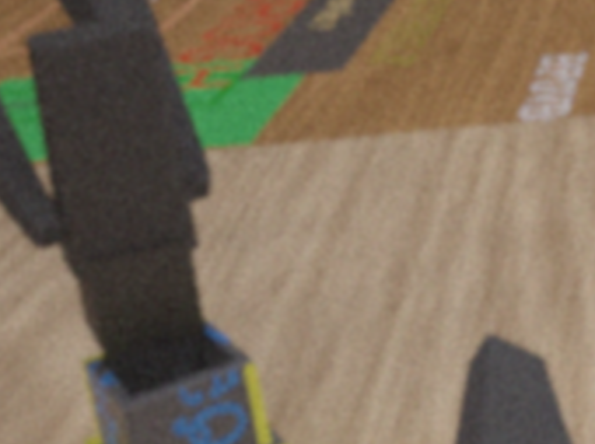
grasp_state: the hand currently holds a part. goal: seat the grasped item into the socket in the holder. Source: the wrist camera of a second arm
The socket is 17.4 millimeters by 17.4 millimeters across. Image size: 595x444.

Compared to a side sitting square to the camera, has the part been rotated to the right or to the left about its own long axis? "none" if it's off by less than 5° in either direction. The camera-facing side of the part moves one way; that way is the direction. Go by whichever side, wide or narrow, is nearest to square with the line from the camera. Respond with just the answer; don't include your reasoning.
Right
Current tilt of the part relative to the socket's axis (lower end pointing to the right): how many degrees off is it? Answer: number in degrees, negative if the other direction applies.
-2
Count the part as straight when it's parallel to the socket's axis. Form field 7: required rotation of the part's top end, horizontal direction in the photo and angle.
Left, 2°
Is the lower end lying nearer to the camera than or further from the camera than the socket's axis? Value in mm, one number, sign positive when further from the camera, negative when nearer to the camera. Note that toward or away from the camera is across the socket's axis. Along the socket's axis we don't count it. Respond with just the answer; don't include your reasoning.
8.1
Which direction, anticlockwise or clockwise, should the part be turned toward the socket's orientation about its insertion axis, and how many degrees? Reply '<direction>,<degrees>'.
anticlockwise,6
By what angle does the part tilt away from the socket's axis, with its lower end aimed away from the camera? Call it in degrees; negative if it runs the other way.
0
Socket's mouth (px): [165, 359]
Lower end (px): [145, 330]
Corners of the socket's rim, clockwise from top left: [97, 359], [197, 323], [236, 359], [131, 397]
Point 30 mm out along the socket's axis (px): [128, 185]
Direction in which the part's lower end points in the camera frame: [0.11, 0.95, 0.29]
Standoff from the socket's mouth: 2.1 mm
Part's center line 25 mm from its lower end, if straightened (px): [114, 189]
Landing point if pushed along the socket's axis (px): [147, 342]
